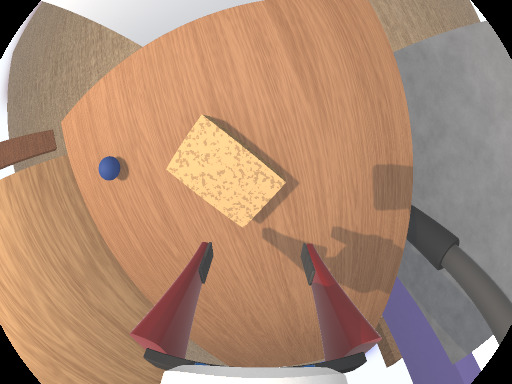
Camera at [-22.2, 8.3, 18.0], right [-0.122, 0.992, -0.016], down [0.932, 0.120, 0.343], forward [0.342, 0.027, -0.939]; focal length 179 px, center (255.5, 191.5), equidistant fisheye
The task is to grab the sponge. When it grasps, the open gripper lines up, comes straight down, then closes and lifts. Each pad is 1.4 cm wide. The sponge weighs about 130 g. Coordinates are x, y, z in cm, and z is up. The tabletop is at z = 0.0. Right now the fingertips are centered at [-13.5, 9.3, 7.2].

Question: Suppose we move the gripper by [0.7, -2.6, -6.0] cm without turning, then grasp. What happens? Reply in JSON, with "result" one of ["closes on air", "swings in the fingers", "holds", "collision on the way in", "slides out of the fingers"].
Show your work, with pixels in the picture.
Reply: Open fingertips: [202, 216] and [265, 218]
Their height above the table: 1.2 cm
Way in: clear.
The fingers overlap it by 1.5 cm from their tips.
They meet a corner or a slope.
That's too steep for friction to hold.
Answer: {"result": "slides out of the fingers"}

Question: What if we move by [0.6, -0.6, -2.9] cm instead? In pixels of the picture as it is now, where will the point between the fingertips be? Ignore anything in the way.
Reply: [250, 234]

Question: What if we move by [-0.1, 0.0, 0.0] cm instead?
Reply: [257, 249]

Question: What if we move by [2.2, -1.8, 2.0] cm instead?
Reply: [229, 286]

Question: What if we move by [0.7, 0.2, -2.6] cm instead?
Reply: [258, 239]
